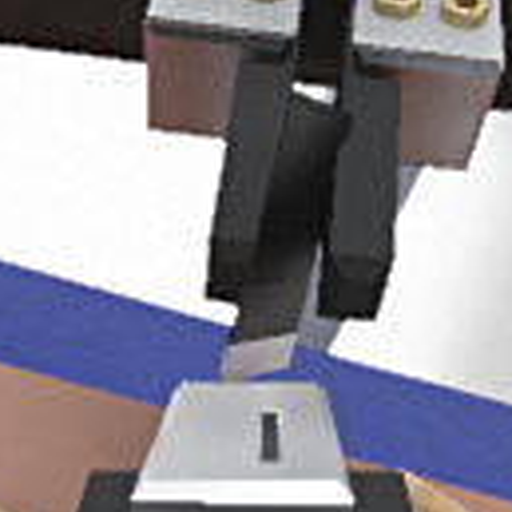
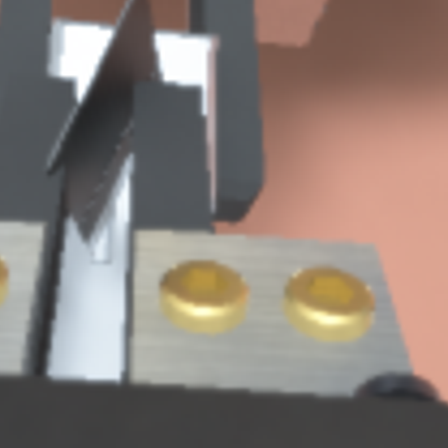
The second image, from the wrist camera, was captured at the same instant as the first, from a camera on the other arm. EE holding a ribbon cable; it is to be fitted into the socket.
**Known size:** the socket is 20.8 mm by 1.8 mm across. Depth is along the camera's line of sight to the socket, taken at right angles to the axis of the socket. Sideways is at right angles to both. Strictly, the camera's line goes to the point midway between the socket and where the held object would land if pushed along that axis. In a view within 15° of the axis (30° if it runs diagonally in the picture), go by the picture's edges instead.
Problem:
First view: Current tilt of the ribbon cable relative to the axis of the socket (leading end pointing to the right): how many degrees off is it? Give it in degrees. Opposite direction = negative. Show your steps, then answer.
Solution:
Leading end at [255, 374]
20 mm back along its center line: [304, 188]
If it were straight, that would be at [254, 182]
The difference has a component of 49.5 px to the right
At about 9.81 px/mm, that's 49.5 / 9.81 = 5.0 mm
Its tail end leans asin(5.0 / 20) = 14° that way, so its leading end points to the left
Final answer: -14
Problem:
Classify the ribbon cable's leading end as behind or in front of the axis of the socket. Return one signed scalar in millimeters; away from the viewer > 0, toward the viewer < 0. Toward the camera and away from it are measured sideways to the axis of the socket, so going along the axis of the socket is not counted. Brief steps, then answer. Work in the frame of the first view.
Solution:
The first view: leading end at [255, 374], socket at [270, 433]
The second view: leading end at [129, 170], socket at [107, 169]
Let g be the gap along the axis, d the offset away from the first view's camera, and s the offset to the right in the first view
s ≈ -1.6 mm
In the first view it looks 6.3 mm out along the axis: 0.97 g + 0.25 d = 6.3
In the second view it looks 0.9 mm out along the axis: 0.32 g - 0.88 d - 0.35 s = 0.9
Solving: g = 6.0 mm, d = 1.8 mm
Final answer: 1.8
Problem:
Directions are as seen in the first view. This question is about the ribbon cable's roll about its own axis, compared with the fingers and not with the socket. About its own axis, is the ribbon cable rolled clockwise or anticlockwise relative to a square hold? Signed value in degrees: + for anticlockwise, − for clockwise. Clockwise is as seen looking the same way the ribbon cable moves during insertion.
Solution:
-21
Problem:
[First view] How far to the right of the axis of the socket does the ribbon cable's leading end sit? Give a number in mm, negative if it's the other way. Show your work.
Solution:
Leading end at [255, 374], socket at [270, 433]
Gap along the axis ≈ 6.0 mm
Pushed straight in, it lands at [255, 429]
Its miss has a component of 15.1 px to the left
Scale that way ≈ 9.36 px/mm
Offset = 15.1 / 9.36 = 1.6 mm
Final answer: -1.6
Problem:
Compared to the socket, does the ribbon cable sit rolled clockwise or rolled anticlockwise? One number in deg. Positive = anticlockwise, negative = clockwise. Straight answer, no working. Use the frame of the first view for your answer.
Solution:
-21
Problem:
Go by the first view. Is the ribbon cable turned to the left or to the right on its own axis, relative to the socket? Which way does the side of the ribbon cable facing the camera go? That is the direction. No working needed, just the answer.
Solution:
left
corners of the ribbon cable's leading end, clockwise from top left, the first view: [218, 382], [283, 365], [286, 367], [222, 384]
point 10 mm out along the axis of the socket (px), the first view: [270, 340]
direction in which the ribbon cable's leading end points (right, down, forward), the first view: [-0.24, 0.94, 0.24]
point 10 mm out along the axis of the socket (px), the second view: [120, 142]
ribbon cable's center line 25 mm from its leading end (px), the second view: [101, 83]
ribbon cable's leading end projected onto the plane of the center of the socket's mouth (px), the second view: [120, 186]
